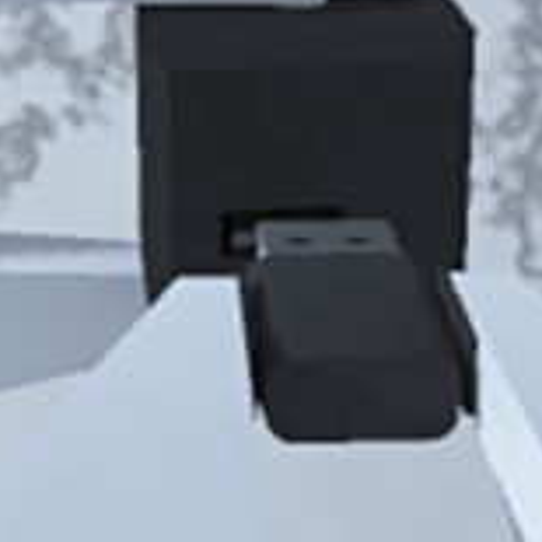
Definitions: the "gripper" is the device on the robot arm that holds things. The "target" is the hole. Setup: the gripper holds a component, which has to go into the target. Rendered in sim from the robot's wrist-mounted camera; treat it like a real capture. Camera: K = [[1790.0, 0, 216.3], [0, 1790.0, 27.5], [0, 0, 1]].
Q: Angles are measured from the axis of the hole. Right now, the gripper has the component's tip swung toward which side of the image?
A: Right
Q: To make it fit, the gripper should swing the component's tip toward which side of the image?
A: Left
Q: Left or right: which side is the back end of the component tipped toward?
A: Left
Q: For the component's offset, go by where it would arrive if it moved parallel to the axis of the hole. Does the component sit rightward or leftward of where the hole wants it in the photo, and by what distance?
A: Rightward, 3.1 mm
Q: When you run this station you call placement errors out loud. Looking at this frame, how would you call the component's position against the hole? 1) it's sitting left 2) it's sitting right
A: 2
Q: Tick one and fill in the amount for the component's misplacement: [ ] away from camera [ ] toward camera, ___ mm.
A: Toward camera, 3.0 mm
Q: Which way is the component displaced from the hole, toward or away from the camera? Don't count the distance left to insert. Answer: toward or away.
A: toward
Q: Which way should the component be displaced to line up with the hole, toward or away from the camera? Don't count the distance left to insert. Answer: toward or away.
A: away
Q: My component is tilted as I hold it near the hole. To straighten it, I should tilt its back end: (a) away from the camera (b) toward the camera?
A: a
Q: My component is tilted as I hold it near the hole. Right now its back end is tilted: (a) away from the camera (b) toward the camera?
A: b
